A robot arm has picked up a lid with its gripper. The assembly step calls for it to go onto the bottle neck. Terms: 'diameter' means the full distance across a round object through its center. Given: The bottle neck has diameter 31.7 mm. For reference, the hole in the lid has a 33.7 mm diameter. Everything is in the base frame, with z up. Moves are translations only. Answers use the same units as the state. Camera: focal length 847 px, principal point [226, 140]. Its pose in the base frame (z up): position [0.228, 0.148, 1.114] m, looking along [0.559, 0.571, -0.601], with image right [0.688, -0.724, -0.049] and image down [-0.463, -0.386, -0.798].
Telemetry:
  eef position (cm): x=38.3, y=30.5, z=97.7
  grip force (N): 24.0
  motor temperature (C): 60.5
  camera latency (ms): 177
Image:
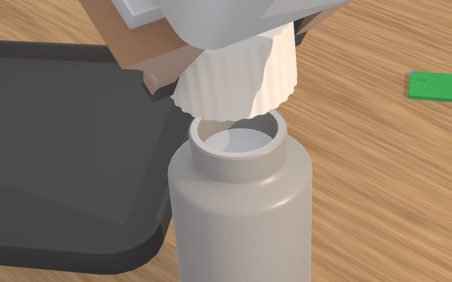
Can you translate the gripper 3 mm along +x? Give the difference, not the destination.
x=0.3, y=0.0, z=0.0
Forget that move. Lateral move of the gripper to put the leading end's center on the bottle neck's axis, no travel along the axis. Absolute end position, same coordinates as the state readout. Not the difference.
x=38.4, y=30.5, z=97.7
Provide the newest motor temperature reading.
60.5 C
